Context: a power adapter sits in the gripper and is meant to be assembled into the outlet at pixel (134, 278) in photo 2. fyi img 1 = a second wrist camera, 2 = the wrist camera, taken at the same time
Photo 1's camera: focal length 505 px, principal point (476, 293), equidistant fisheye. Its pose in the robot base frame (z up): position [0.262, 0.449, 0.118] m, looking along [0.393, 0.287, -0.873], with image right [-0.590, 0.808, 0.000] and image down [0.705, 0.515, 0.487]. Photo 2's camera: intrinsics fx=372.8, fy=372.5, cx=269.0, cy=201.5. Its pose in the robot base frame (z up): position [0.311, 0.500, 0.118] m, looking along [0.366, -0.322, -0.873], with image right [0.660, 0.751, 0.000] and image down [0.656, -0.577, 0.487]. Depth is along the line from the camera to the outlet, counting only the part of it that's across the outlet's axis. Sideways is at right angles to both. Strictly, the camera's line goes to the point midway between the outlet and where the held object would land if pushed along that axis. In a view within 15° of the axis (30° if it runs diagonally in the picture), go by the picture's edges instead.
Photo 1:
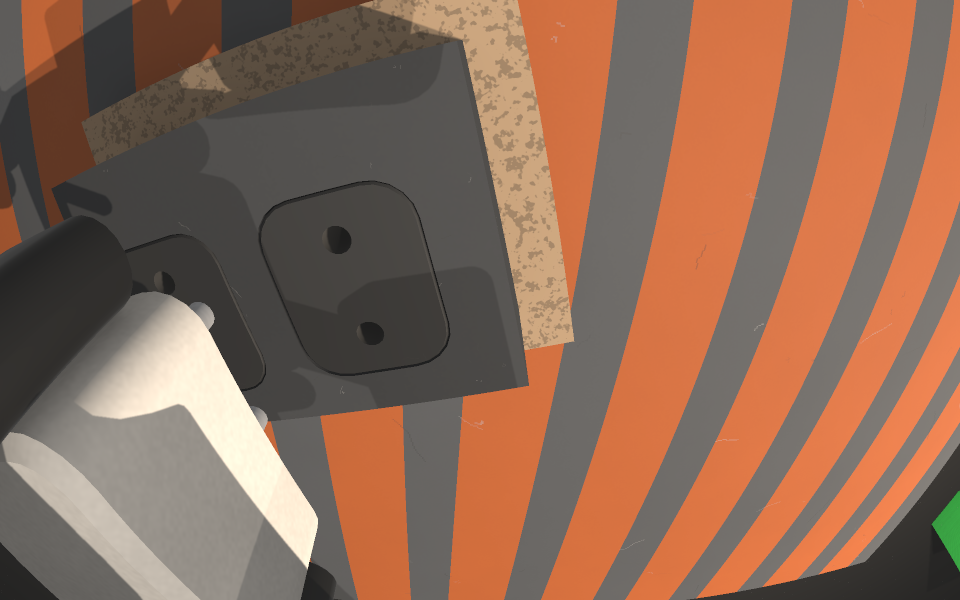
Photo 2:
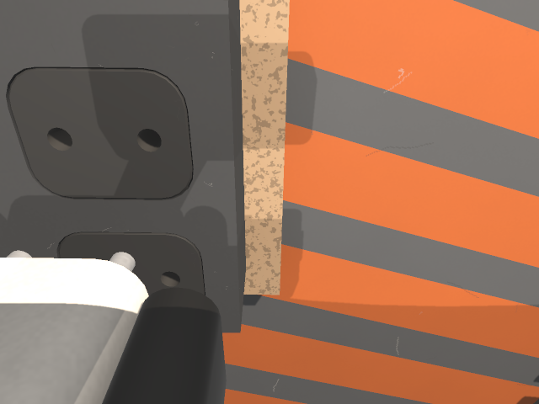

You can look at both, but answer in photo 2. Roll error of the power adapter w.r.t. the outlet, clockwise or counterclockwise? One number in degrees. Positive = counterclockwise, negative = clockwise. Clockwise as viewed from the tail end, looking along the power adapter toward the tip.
1

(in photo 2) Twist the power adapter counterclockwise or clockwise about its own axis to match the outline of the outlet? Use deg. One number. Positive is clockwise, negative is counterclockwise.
1

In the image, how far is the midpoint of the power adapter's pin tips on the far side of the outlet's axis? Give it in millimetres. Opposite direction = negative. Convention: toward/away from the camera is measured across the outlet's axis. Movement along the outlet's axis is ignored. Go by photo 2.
-18.2

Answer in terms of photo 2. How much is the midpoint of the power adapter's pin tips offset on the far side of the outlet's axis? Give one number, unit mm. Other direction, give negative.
-18.2
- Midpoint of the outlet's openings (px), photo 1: (184, 323)
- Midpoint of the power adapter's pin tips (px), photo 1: (229, 366)
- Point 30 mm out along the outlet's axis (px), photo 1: (107, 423)
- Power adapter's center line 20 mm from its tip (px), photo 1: (174, 459)
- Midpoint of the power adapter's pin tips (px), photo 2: (73, 259)
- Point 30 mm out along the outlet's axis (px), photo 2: (85, 382)
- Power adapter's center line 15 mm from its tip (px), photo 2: (24, 318)
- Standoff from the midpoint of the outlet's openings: 20.4 mm
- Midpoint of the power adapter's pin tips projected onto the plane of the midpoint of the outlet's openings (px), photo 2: (113, 205)
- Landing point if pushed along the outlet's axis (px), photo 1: (272, 299)

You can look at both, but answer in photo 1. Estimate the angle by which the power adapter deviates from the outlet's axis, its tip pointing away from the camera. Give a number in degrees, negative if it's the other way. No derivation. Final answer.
2
